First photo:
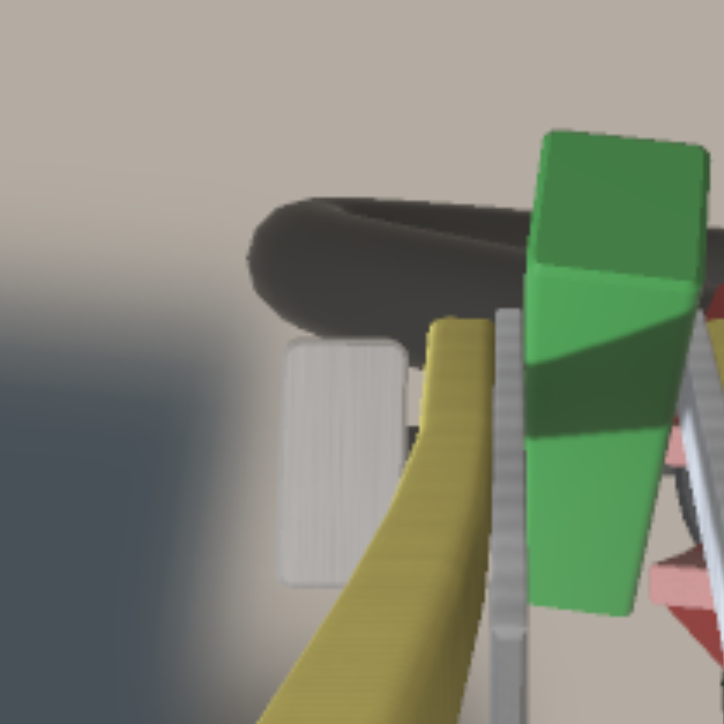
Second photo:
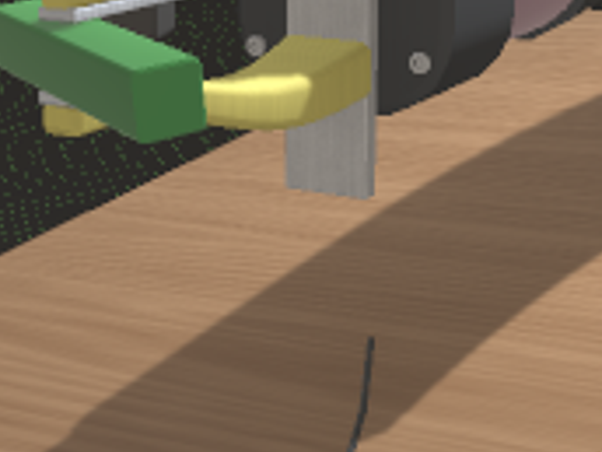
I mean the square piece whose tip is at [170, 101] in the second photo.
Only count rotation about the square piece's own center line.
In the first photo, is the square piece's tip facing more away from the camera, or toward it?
Away

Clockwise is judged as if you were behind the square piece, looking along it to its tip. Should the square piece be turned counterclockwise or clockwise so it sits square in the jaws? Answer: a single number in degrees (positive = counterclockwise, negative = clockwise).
7.3
